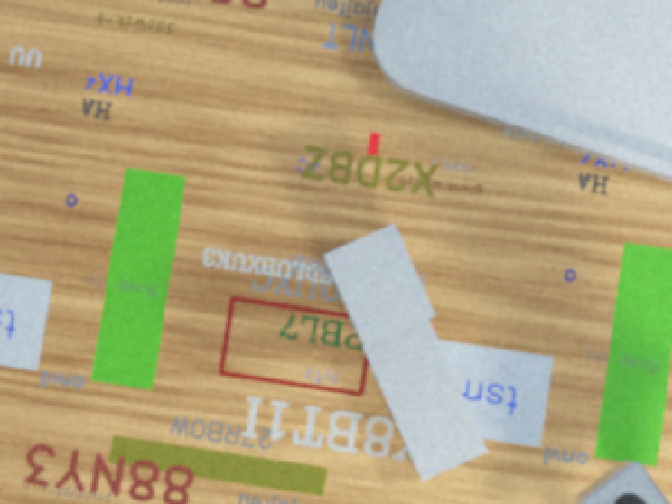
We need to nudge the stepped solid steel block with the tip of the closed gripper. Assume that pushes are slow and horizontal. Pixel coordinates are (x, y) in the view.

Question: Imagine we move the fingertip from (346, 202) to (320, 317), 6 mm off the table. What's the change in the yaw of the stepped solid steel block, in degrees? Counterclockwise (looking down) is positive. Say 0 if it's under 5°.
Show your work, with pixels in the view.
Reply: In the view, it goes mostly down.
The center of mass is at (390, 318).
The push's line passes left of the center of mass.
Pushing down, left of the center of mass, turns it counterclockwise.
Answer: 27
